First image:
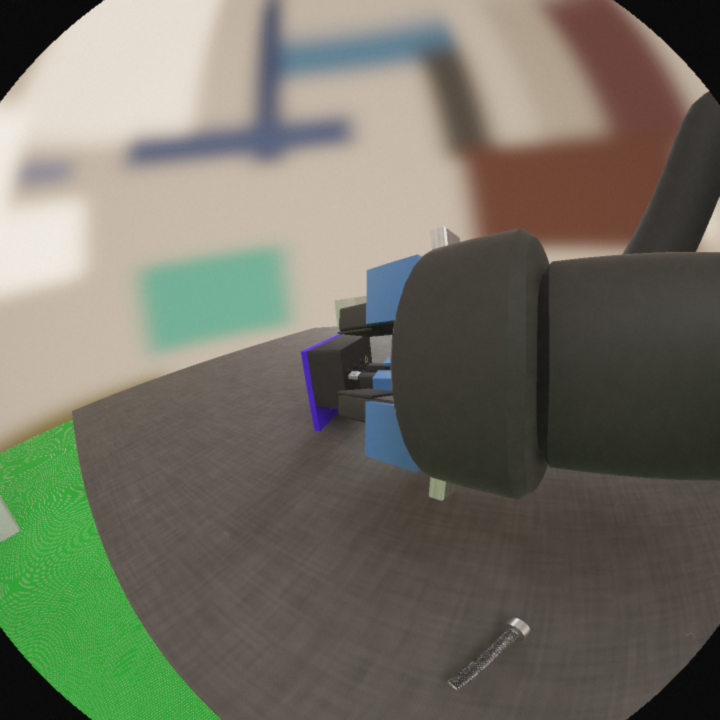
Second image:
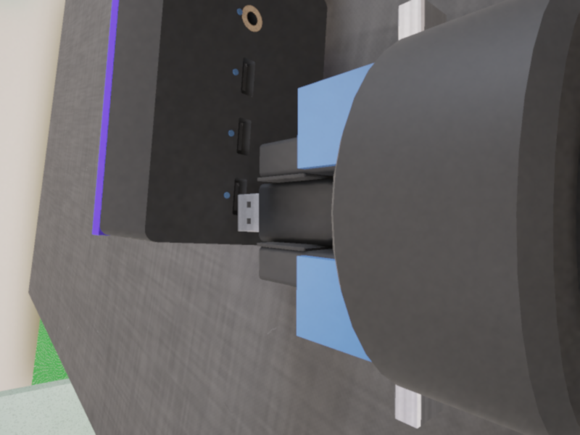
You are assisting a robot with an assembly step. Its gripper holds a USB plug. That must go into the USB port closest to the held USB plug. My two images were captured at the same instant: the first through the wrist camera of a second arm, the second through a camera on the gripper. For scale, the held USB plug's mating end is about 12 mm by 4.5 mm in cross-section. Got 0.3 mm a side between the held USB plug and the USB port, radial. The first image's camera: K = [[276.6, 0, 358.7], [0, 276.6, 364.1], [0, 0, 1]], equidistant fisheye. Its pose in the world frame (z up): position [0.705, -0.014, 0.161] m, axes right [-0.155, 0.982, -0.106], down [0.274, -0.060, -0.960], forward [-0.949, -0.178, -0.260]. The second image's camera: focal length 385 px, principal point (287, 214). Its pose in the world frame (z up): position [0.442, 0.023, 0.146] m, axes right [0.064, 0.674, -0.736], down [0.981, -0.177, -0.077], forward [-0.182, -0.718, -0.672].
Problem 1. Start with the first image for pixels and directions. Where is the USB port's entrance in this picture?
(349, 374)
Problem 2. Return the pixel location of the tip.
(350, 375)
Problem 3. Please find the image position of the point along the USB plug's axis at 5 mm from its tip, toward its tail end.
(354, 375)
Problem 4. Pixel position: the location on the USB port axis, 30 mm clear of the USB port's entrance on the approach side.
(374, 374)
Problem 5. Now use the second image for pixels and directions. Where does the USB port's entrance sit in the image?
(239, 197)
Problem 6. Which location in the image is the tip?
(242, 213)
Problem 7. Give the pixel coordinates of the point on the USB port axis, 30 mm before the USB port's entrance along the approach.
(300, 194)
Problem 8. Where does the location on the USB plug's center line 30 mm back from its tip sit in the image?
(311, 212)
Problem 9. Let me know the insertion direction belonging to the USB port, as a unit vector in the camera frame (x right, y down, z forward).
[-0.67, -0.01, 0.74]
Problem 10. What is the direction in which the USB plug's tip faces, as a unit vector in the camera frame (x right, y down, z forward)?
[-0.72, 0.00, 0.69]
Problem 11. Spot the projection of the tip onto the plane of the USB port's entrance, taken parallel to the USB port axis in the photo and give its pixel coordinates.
(236, 212)
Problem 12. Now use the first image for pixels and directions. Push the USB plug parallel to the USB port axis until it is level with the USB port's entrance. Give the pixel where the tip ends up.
(347, 375)
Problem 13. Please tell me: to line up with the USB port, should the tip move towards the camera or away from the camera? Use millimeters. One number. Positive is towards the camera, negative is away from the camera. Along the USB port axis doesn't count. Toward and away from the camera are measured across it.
-5.6
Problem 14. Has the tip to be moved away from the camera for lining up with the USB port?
Yes
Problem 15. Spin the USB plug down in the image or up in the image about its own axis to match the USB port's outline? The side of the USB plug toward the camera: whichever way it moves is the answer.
Up
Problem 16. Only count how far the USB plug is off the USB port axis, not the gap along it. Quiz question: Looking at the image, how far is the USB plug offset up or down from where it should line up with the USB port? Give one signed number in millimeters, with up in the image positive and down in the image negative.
-0.9 mm
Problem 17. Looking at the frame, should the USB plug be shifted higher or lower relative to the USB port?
Higher
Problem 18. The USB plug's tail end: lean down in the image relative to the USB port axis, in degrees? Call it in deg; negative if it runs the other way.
3.1
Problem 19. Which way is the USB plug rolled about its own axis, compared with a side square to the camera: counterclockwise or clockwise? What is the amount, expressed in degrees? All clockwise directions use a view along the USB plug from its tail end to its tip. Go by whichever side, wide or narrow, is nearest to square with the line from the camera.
Can't tell exactly from this view: somewhere between 4.0° clockwise and 40.0° counterclockwise. A closer look or another angle would help.
